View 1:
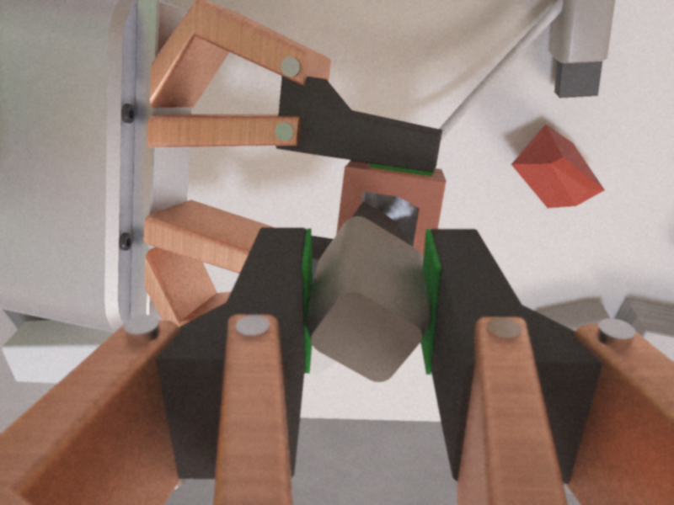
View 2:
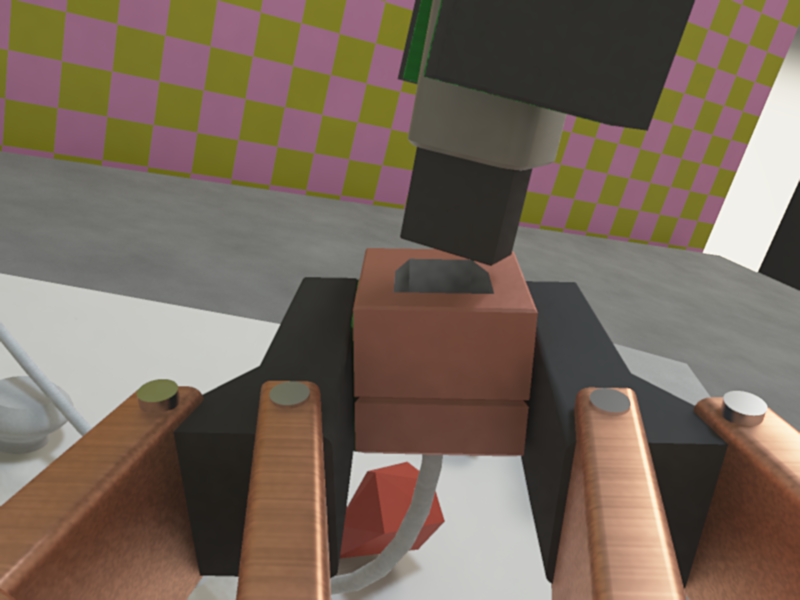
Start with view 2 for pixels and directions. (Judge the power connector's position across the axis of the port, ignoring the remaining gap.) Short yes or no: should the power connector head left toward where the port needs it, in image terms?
Yes
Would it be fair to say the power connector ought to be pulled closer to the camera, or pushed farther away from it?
pushed
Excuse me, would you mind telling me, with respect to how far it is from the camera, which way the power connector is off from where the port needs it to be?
Too near the camera
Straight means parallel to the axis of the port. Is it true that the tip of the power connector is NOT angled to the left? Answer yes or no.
no
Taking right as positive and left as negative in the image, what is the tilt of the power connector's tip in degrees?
-9°
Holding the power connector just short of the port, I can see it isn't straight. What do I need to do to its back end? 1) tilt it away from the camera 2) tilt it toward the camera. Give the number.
2
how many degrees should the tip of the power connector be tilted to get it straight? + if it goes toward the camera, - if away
-4°
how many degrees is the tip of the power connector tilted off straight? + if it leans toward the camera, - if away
+4°
